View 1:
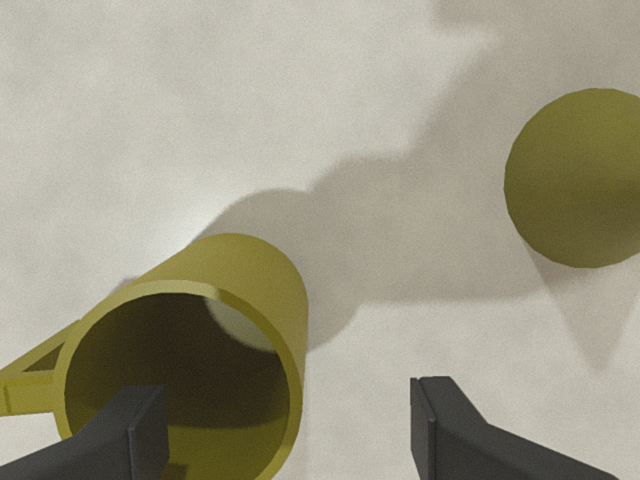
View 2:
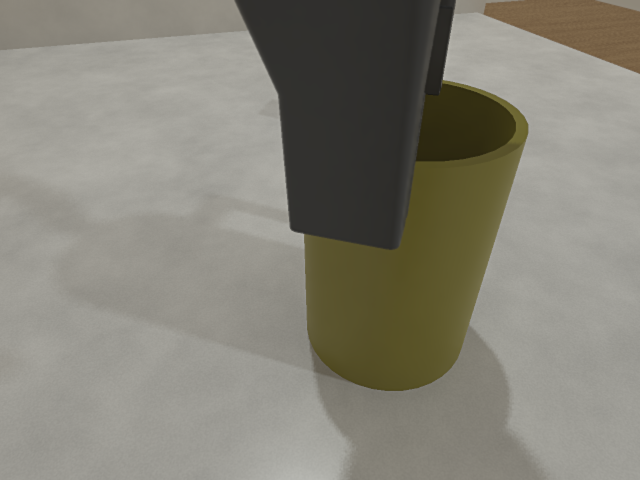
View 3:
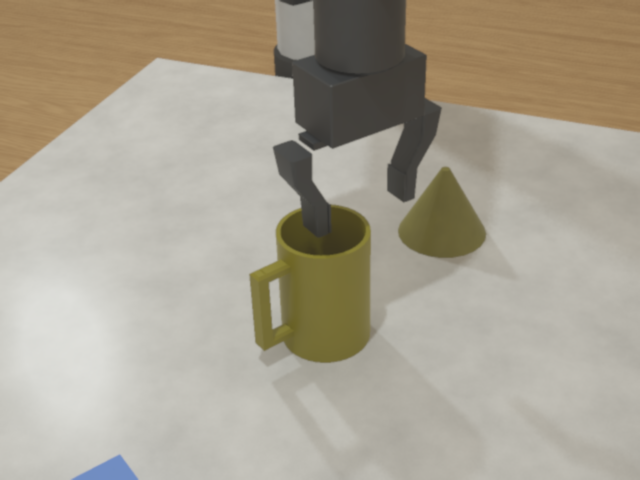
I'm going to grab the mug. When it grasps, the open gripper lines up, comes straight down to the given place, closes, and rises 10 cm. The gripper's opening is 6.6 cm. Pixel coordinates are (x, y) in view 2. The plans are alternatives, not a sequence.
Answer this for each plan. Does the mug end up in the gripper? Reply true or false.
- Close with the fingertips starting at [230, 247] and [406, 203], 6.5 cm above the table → true
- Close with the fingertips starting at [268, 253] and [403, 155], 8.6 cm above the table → true
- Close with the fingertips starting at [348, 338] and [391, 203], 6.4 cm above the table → true
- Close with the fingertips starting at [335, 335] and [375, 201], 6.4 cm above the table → true
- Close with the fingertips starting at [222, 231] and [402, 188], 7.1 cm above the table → true
